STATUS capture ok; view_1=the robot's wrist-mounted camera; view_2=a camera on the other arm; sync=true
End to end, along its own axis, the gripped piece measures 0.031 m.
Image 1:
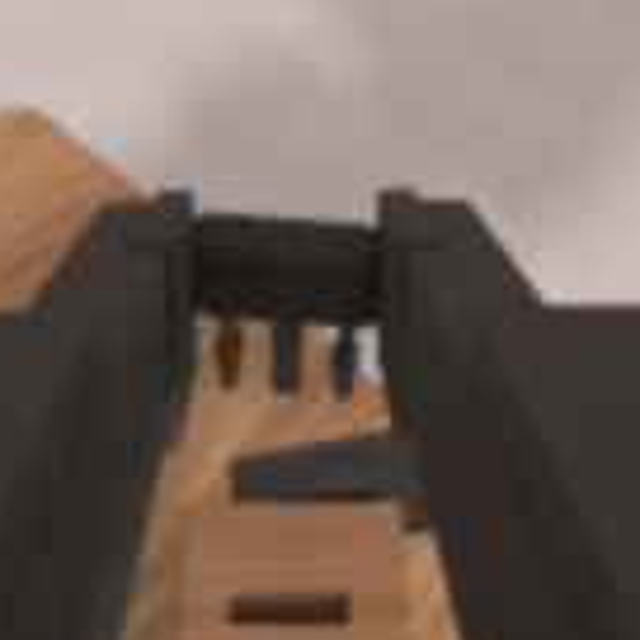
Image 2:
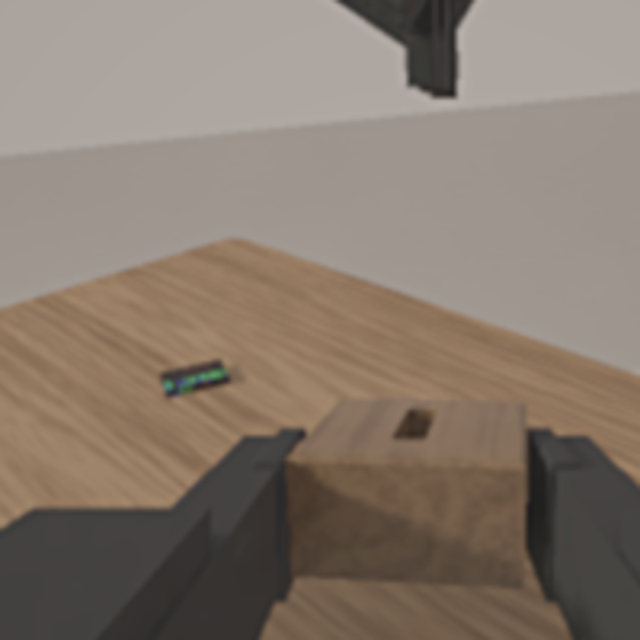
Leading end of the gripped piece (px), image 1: (287, 381)
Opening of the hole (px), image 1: (289, 608)
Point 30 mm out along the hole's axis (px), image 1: (288, 517)
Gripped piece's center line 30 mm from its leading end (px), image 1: (286, 241)
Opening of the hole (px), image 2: (416, 423)
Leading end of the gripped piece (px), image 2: (433, 92)
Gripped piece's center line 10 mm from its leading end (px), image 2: (433, 32)
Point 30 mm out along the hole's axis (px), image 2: (414, 268)
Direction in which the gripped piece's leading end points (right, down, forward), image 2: [0.01, 0.97, 0.23]
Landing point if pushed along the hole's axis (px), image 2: (435, 424)
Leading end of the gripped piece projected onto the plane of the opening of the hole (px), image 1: (289, 587)

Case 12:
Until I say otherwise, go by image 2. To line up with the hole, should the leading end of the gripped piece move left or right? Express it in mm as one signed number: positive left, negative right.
+4

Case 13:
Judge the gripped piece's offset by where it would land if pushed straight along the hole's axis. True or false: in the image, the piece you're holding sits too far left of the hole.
False

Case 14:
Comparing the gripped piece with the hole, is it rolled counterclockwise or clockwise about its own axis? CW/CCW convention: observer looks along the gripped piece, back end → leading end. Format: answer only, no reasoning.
Clockwise

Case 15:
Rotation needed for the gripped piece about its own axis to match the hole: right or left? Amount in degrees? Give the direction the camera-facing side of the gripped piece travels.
Right, 7 degrees

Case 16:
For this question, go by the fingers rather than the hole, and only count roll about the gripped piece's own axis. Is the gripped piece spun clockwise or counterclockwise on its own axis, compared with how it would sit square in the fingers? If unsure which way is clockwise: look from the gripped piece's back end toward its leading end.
Clockwise
